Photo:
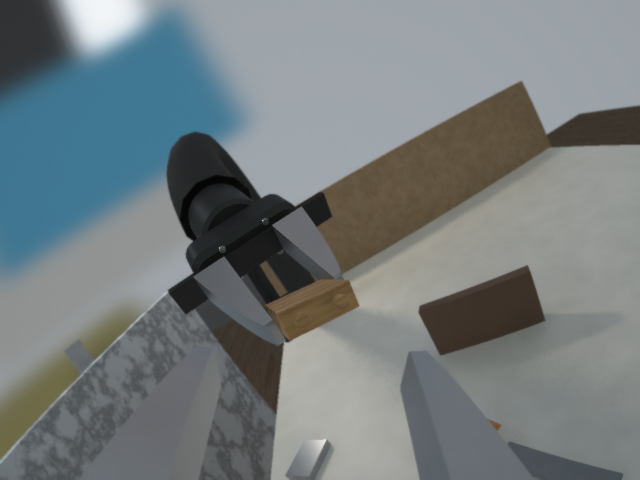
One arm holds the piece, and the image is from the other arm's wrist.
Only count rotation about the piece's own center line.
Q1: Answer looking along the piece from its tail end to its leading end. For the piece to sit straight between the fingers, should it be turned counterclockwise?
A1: No
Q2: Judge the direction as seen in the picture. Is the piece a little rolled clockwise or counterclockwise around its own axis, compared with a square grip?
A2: Clockwise
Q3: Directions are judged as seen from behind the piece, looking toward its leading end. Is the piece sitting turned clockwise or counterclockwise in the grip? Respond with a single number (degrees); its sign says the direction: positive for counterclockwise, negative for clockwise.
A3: 11
